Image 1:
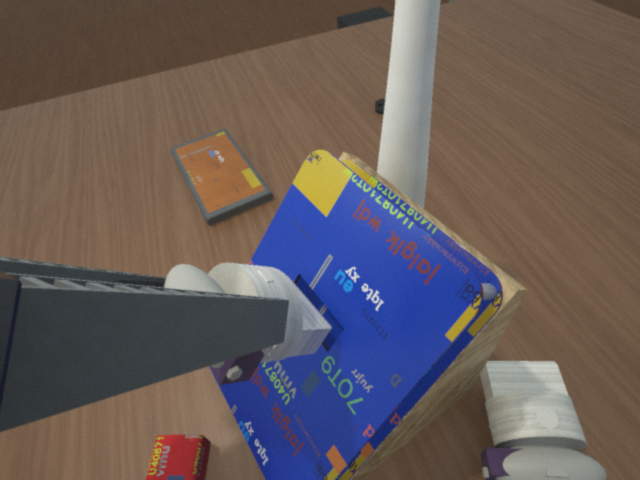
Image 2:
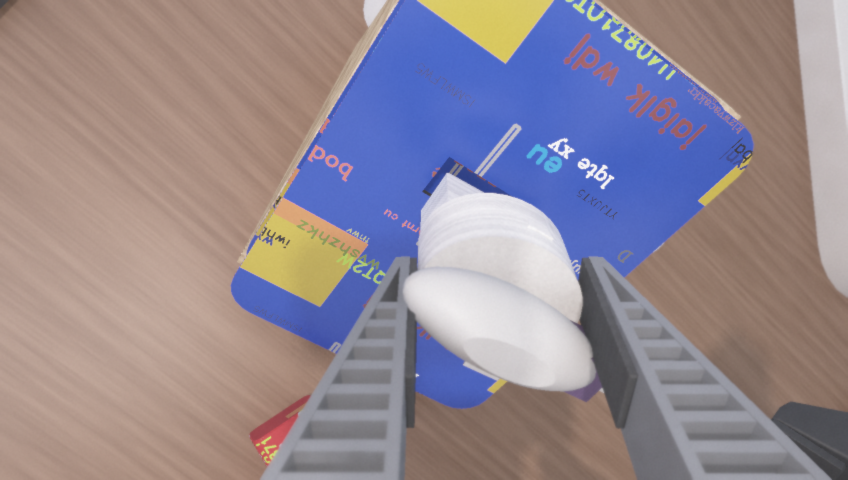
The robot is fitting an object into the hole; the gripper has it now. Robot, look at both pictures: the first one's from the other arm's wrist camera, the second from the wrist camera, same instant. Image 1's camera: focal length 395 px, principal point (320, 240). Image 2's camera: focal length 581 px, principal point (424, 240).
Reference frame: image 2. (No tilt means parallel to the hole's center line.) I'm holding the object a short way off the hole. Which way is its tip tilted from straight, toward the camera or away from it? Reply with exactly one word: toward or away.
away
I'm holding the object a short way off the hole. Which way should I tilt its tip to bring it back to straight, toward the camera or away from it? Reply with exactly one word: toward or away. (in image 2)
toward
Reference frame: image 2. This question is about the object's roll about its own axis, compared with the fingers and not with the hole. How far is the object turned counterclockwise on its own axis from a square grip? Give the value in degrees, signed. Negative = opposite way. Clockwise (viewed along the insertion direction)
-31.3
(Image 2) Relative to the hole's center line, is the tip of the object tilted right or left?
Left
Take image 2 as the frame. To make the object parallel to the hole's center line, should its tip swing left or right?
Right
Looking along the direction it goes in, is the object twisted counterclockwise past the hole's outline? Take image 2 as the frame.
Yes.
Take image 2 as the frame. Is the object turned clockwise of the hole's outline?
No.
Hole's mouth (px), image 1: (312, 311)
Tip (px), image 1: (301, 311)
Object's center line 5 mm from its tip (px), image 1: (292, 312)
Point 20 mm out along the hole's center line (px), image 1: (272, 313)
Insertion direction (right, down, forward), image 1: [0.67, 0.09, 0.73]
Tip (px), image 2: (485, 217)
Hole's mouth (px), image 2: (484, 204)
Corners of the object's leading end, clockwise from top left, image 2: (448, 172), (546, 227), (520, 258), (424, 208)
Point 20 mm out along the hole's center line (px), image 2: (489, 251)
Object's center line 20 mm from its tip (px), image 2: (493, 264)
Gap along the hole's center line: 6 mm
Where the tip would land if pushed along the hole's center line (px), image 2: (484, 205)
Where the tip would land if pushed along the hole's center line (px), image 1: (312, 311)
